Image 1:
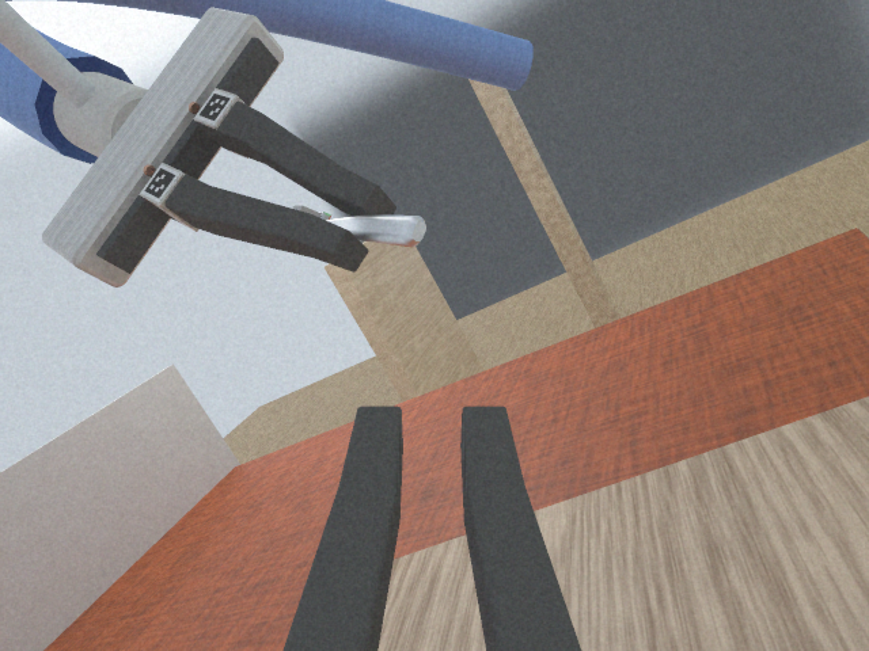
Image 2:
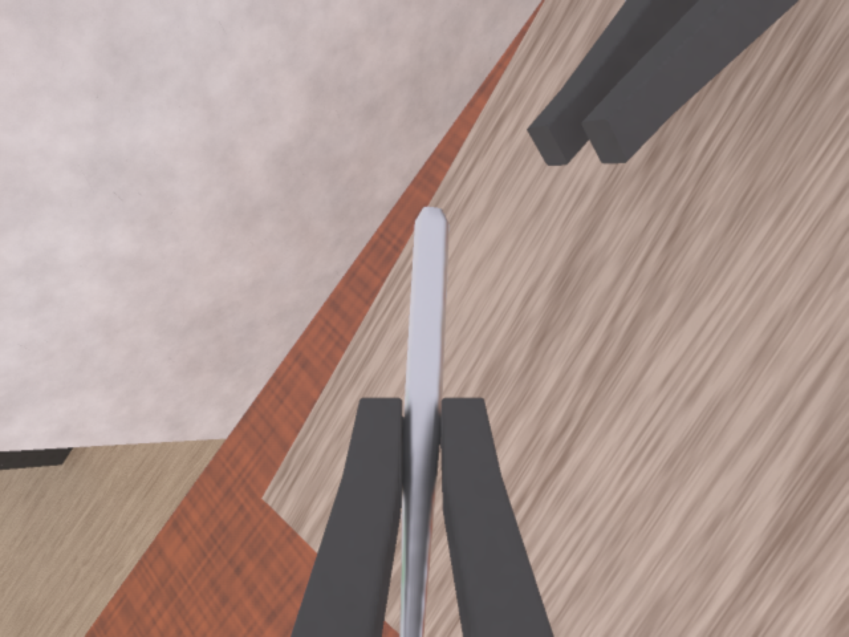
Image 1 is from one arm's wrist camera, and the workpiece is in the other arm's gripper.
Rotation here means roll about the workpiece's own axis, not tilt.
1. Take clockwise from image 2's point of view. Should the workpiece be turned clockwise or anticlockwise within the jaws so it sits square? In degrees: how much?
13° anticlockwise
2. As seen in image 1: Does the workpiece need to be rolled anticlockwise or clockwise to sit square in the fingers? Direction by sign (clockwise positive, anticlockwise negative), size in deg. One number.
13
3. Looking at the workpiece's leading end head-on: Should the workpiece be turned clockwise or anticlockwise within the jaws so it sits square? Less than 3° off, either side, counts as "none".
clockwise
